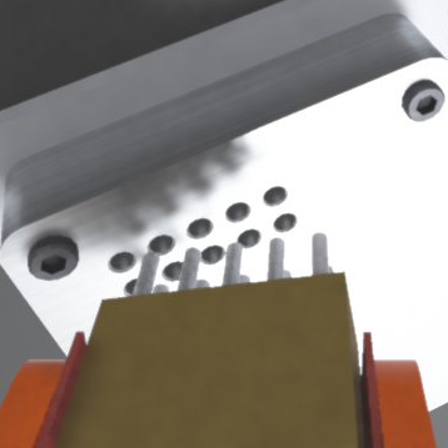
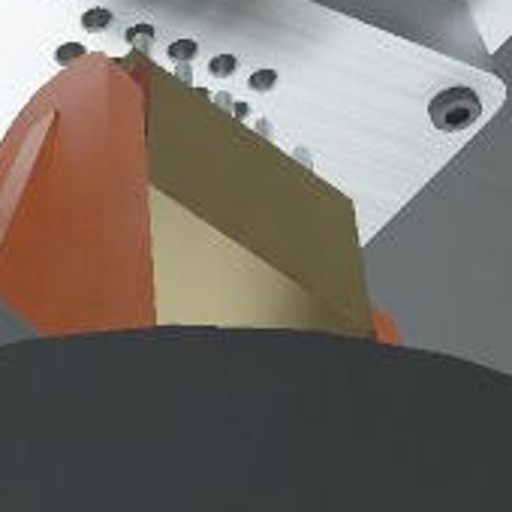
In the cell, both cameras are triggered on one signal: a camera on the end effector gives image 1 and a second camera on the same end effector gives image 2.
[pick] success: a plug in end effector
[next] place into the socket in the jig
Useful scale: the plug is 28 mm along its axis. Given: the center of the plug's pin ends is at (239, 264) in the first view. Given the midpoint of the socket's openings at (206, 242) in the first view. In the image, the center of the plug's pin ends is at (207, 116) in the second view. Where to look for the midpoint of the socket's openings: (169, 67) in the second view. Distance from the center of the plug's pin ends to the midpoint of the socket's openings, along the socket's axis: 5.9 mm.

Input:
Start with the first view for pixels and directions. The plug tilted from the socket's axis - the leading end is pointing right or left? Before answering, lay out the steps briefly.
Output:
Leading end at (239, 264)
20 mm back along its center line: (221, 421)
If it were straight, that would be at (286, 419)
The difference has a component of 63.9 px left
At about 10.79 px/mm, that's 63.9 / 10.79 = 5.9 mm
Its back end leans asin(5.9 / 20) = 17° that way, so its leading end points right
=> right
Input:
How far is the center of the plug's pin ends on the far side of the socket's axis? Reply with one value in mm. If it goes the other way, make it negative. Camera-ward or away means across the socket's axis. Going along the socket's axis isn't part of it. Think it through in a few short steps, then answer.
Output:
The first view: leading end at (239, 264), socket at (206, 242)
The second view: leading end at (207, 116), socket at (169, 67)
Let g be the gap along the axis, d the offset away from the first view's camera, and s the offset to the right in the first view
s ≈ 3.1 mm
In the first view it looks 3.7 mm out along the axis: 0.72 g + 0.7 d - 0.02 s = 3.7
In the second view it looks 2.7 mm across the axis (right is positive): -0.74 d + 0.67 s = 2.7
Solving: g = 6.0 mm, d = -0.8 mm
=> -0.8
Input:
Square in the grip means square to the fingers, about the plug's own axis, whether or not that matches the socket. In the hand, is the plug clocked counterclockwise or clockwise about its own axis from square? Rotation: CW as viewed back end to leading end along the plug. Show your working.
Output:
Across its leading end, its midline runs from (149, 275) to (330, 253)
Square in the fingers, that would run from (146, 264) to (331, 264)
So it's rolled about 9° counterclockwise
=> counterclockwise
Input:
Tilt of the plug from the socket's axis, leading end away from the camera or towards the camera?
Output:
away
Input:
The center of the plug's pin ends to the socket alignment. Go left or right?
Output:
left
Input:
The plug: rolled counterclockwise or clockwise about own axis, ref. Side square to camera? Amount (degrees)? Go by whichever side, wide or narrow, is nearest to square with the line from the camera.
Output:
counterclockwise, 16°
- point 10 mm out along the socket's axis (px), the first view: (222, 304)
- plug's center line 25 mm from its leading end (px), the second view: (208, 274)
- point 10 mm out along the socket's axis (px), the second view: (185, 140)
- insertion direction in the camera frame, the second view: [-0.16, -0.62, 0.77]
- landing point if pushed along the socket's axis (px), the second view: (197, 73)
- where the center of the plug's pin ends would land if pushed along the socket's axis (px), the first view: (228, 229)
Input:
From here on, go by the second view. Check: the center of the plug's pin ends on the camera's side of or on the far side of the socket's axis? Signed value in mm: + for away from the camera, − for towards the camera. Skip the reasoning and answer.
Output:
1.8
